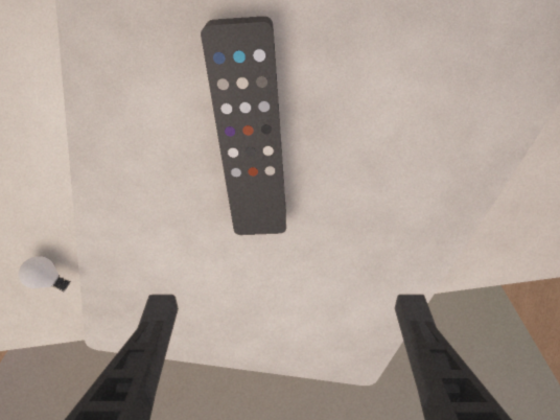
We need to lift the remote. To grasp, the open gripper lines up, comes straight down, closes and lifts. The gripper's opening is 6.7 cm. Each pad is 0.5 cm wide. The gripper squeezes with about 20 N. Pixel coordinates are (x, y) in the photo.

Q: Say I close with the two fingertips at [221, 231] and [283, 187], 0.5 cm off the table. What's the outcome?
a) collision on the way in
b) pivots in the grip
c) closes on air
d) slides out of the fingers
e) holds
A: a
